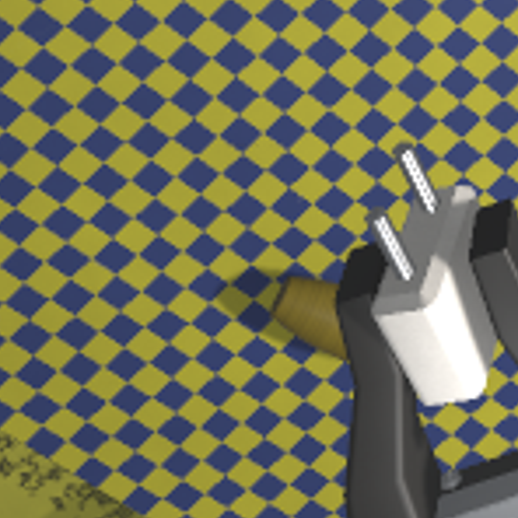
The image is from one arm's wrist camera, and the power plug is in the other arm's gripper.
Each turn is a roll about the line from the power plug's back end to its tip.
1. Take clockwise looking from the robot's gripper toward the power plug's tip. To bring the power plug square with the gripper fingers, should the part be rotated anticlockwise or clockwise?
Clockwise
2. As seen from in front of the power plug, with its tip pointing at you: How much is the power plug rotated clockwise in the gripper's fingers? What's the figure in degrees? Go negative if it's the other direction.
15
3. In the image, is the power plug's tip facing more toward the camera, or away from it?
Toward
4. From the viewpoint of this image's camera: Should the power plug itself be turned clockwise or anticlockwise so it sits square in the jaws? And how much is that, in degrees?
15° anticlockwise
